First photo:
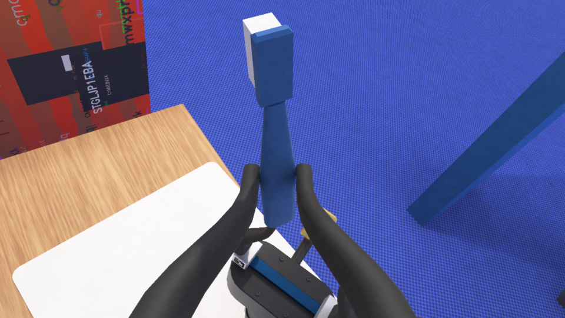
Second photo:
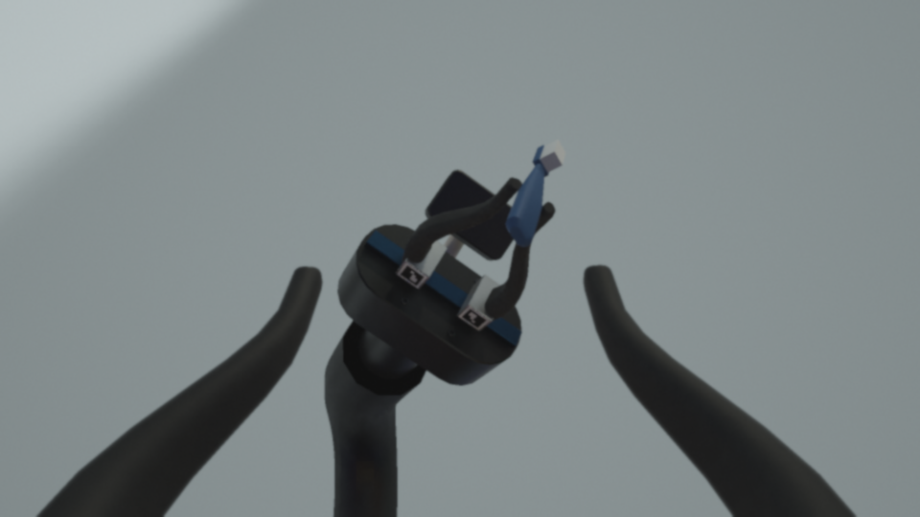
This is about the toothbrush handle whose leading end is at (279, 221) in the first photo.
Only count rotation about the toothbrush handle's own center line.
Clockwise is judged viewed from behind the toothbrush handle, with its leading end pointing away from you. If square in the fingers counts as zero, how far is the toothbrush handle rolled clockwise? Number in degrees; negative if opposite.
-24
